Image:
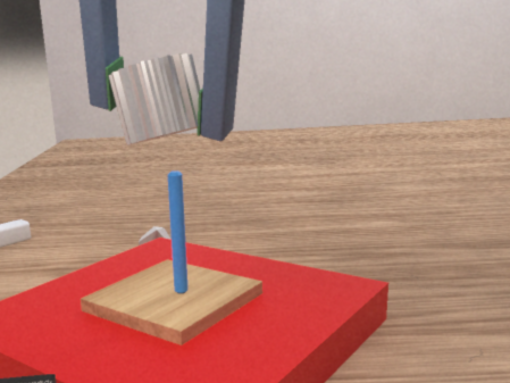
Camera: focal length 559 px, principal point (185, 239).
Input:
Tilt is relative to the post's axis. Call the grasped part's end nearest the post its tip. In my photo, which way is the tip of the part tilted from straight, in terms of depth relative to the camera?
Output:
Toward the camera

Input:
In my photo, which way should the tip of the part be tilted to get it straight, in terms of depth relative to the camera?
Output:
Away from the camera

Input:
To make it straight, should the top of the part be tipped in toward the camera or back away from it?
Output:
It should be tipped 8.3 degrees in toward the camera.

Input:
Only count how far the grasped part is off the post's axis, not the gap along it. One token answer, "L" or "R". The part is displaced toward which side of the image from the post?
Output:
L

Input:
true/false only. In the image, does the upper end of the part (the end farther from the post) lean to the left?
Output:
true

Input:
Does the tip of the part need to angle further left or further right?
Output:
Further left

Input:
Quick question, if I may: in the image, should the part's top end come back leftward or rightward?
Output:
It should come back 11.0° rightward.
